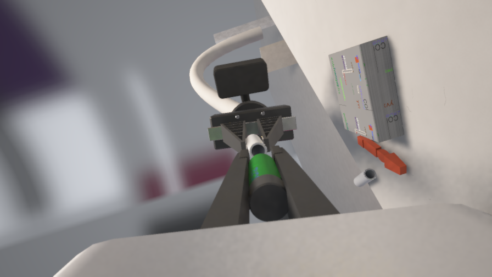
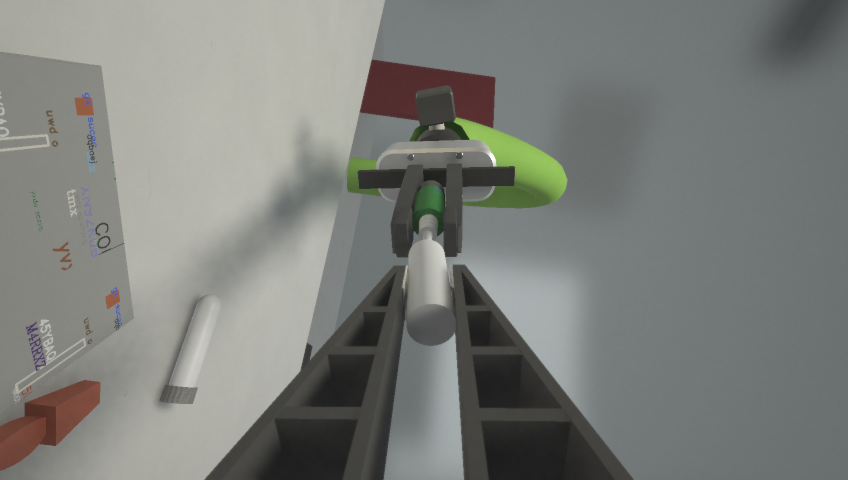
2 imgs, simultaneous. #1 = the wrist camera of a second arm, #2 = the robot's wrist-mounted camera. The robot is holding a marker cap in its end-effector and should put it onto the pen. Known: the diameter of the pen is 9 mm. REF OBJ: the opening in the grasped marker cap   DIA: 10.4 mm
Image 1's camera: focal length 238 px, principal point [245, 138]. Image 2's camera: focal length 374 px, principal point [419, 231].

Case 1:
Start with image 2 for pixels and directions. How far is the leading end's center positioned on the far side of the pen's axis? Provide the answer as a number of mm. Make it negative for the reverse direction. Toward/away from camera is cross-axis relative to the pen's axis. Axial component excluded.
-1.0

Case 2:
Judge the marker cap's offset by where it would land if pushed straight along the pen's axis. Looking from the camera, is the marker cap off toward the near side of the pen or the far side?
Near side

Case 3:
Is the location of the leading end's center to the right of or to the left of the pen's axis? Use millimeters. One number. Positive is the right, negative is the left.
0.1

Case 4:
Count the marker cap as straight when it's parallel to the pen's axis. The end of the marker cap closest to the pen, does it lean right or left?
It leans left.

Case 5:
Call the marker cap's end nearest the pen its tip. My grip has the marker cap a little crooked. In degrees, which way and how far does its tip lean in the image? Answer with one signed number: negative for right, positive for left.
3.5°
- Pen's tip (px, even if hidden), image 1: [259, 156]
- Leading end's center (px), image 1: [258, 151]
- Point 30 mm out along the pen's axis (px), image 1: [257, 147]
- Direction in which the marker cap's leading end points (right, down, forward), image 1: [0.06, 0.16, -0.99]
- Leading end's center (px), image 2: [426, 255]
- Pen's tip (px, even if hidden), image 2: [427, 244]
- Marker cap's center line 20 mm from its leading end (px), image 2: [428, 281]
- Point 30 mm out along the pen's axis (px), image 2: [424, 279]
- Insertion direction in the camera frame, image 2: [0.05, -0.37, 0.93]
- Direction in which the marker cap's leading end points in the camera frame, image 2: [-0.01, -0.37, 0.93]
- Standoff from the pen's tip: 13.1 mm
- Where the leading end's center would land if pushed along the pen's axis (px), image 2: [427, 242]
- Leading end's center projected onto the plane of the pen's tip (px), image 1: [259, 155]
